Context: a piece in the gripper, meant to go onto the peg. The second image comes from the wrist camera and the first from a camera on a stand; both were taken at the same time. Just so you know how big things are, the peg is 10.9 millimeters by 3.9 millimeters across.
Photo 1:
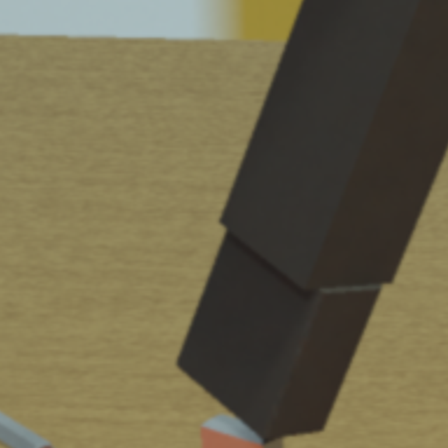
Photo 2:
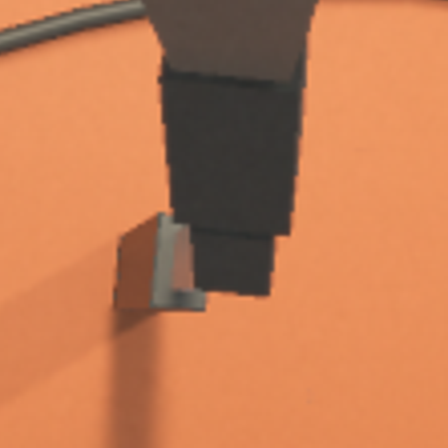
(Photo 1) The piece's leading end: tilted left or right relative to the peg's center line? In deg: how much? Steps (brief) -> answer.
Leading end at [248, 398]
50 mm back along its center line: [386, 48]
If it were straight, that would be at [235, 14]
The difference has a component of 148.9 px right
At about 8.25 px/mm, that's 148.9 / 8.25 = 18.0 mm
Its rear end leans asin(18.0 / 50) = 21° that way, so its leading end points left
So: left, 21°

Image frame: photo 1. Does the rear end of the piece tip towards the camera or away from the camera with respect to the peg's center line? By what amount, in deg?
towards, 6°

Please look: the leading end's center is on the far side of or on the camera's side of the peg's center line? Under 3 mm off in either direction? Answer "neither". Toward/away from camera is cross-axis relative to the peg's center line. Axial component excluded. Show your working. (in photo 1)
Leading end at [248, 398], peg at [241, 424]
Gap along the axis ≈ 4.0 mm
Pushed straight on, it lands at [249, 427]
Its miss has a component of 3.0 px towards the camera
Scale that way ≈ 2.94 px/mm
Offset = 3.0 / 2.94 = 1.0 mm
So: neither

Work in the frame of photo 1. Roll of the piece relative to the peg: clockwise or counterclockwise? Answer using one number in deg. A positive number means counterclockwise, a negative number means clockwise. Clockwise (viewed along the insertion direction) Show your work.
Across its leading end, its midline runs from [204, 360] to [295, 437]
Matched to the peg, that would run from [200, 361] to [298, 436]
So it's rolled about 4° clockwise
So: -4

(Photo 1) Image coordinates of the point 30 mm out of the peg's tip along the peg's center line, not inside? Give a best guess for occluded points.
[233, 201]

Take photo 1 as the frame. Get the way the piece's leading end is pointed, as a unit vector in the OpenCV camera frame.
[-0.37, 0.86, 0.34]

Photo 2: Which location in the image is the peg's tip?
[234, 247]

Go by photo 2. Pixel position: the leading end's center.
[239, 236]

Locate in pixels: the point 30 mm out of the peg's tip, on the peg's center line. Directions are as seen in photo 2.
[270, 237]

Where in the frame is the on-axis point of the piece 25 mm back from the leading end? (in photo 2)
[238, 163]

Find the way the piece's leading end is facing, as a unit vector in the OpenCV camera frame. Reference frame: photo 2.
[-0.02, 0.62, 0.79]

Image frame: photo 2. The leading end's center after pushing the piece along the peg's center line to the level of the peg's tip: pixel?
[235, 237]
